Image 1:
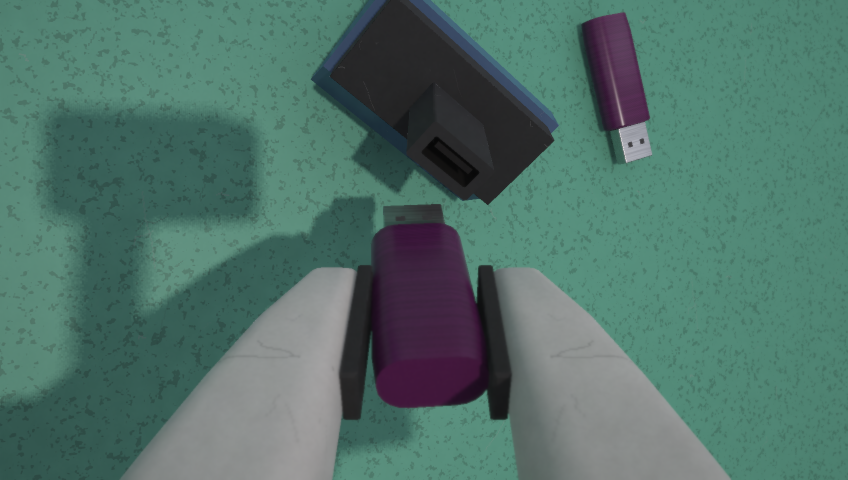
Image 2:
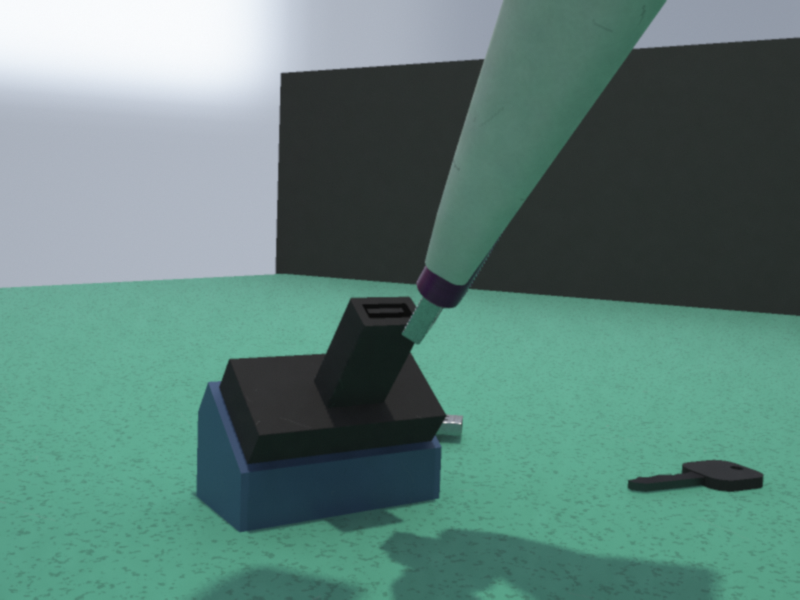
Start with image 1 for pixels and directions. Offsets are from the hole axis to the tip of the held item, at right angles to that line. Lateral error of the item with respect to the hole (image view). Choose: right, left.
Left
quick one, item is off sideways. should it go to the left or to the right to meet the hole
to the right
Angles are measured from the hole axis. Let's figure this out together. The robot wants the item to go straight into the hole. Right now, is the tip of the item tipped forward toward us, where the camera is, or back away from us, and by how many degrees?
Forward toward us, 2 degrees.
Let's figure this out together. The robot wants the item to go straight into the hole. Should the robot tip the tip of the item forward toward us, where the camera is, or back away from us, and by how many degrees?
Back away from us, 2 degrees.
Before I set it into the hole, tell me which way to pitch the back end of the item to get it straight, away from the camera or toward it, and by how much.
Toward the camera by 2°
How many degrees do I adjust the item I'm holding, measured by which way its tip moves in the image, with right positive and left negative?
4°
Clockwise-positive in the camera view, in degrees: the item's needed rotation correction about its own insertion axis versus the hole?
41°
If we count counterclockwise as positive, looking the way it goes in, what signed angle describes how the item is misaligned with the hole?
41°
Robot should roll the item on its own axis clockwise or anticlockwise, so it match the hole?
clockwise
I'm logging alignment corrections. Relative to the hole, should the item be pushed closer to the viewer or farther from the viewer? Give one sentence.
It should be pushed closer to the viewer.
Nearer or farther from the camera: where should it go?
nearer
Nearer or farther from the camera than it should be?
farther
